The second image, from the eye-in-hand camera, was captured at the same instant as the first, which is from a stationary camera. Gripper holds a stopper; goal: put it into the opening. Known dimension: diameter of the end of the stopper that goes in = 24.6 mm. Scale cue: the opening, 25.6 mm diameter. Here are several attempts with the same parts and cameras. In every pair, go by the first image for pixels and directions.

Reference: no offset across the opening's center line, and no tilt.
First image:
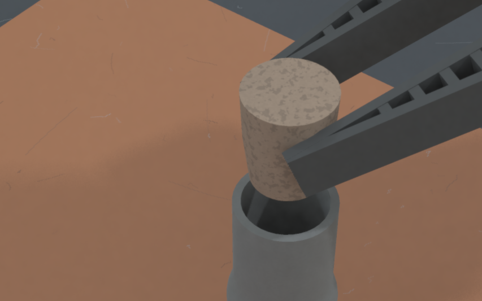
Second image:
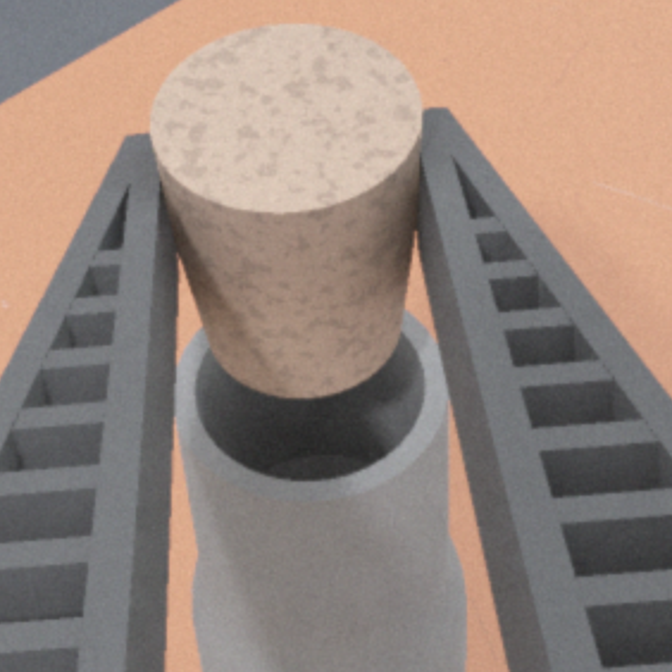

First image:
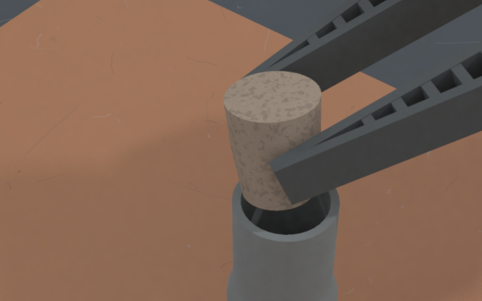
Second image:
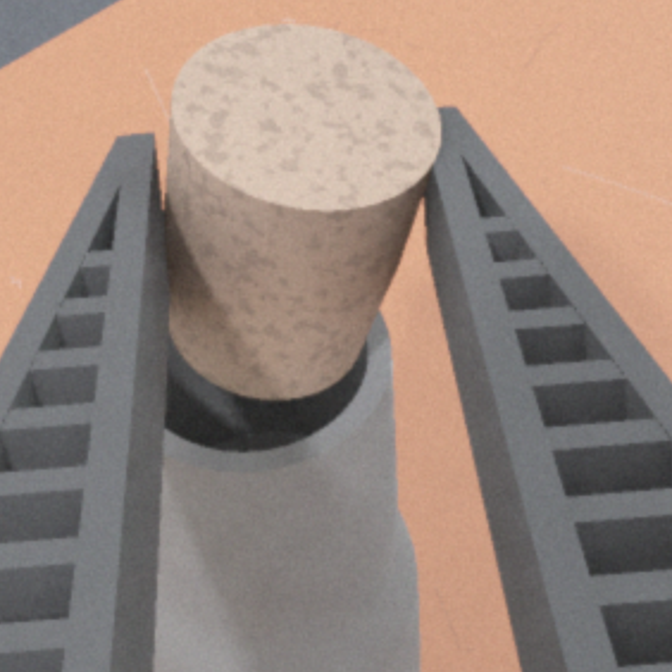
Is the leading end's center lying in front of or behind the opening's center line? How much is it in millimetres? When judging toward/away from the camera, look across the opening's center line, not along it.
behind, 1.4 mm
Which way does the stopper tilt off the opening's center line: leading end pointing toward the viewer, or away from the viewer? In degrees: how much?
toward, 10.5 degrees
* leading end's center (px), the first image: (278, 187)
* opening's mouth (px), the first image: (285, 200)
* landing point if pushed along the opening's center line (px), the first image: (278, 196)
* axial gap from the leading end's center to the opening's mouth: 3.7 mm

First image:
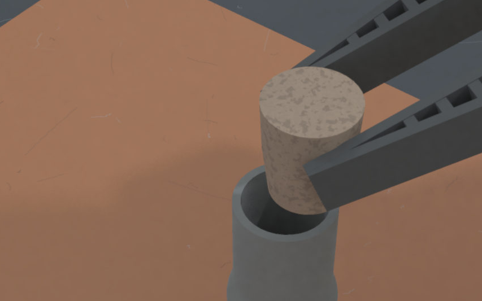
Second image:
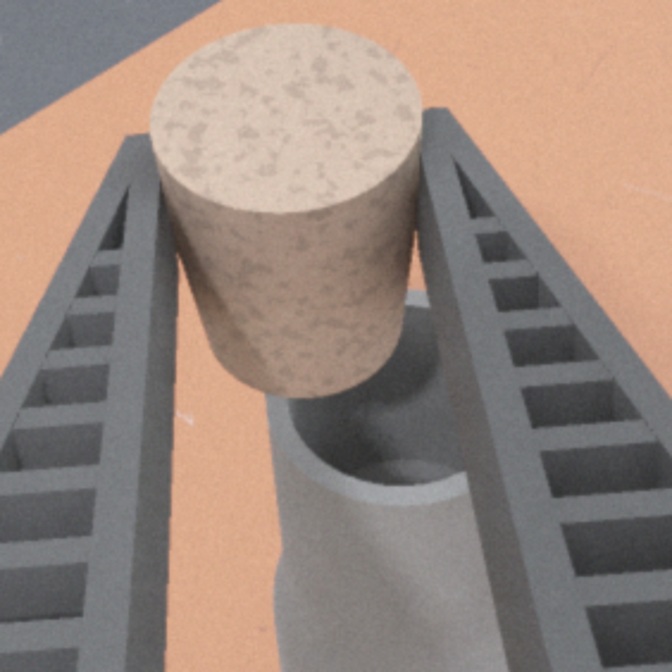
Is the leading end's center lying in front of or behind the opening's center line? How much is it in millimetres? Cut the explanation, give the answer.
in front, 8.5 mm
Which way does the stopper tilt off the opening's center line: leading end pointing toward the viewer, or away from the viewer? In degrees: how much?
0.0 degrees
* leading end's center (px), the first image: (307, 185)
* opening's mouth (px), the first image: (285, 200)
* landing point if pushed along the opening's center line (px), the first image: (304, 224)
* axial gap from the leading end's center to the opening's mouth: 15.8 mm

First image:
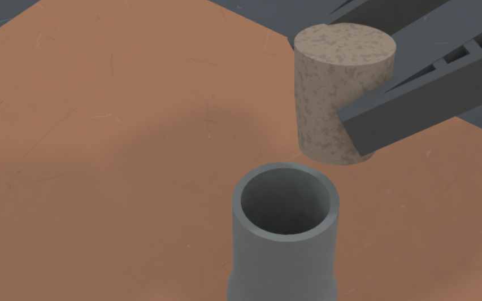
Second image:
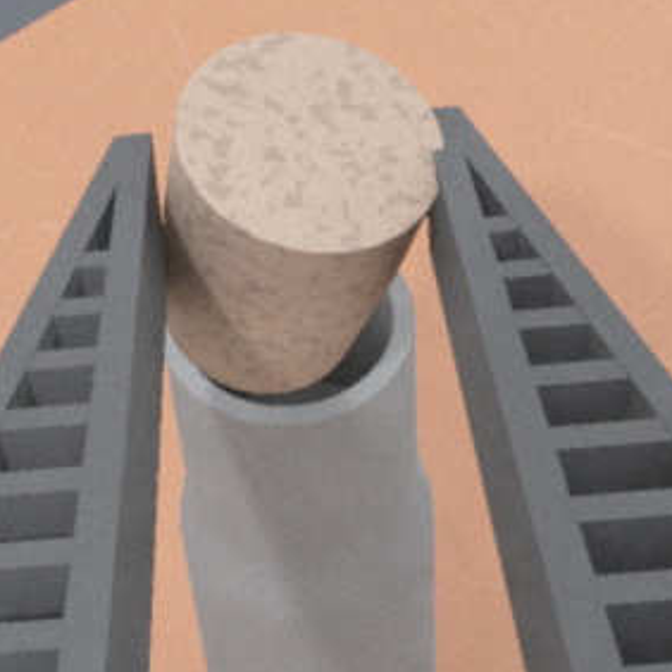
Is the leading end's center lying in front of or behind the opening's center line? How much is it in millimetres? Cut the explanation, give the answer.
behind, 3.5 mm
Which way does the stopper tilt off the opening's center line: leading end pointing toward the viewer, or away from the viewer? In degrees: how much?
toward, 14.6 degrees
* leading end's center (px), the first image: (337, 145)
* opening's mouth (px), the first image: (285, 200)
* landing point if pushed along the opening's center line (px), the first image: (332, 194)
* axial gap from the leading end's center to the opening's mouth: 19.6 mm

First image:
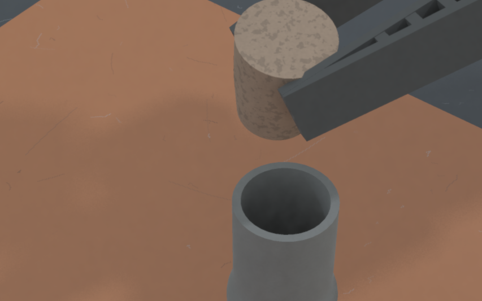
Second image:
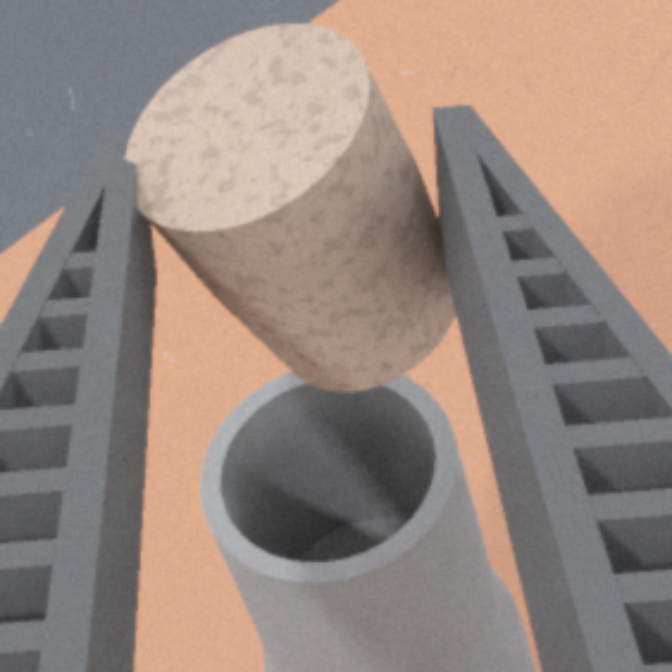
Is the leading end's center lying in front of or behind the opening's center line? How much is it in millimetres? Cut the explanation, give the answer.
behind, 9.4 mm
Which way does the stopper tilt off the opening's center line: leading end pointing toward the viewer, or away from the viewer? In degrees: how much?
away, 11.0 degrees
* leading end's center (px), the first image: (275, 108)
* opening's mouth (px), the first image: (285, 200)
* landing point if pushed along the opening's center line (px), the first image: (273, 175)
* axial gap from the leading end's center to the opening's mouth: 26.6 mm

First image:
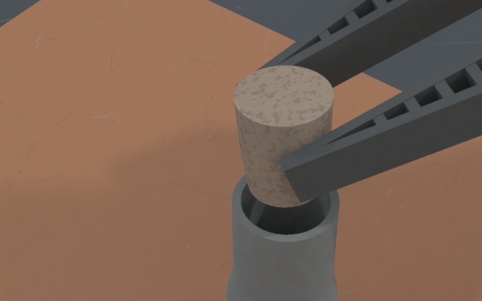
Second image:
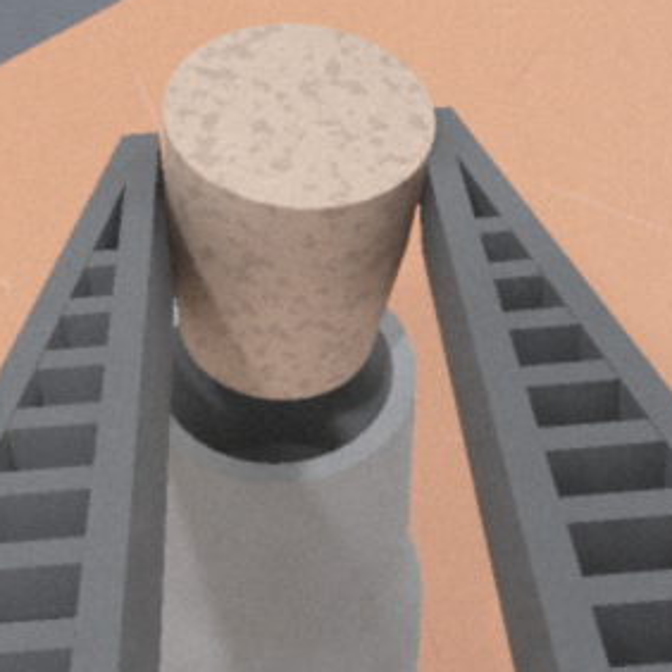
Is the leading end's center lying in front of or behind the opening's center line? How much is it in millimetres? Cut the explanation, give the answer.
behind, 0.3 mm
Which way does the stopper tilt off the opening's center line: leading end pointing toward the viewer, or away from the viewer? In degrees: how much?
toward, 4.4 degrees
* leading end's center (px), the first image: (285, 181)
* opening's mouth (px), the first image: (285, 200)
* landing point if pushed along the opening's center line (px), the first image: (284, 199)
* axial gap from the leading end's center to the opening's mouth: 7.5 mm
